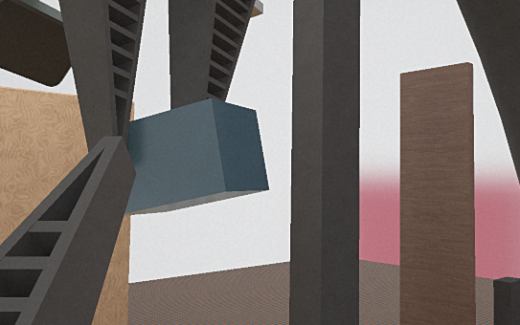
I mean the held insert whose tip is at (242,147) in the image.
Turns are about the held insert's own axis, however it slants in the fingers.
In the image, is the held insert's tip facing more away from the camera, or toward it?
Toward
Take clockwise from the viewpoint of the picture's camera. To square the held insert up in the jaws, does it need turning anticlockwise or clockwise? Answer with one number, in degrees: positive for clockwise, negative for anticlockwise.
+13
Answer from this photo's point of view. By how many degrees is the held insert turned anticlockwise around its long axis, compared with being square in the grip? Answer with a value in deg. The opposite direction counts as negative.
+13
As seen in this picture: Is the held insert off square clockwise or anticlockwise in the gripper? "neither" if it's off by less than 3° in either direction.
Anticlockwise
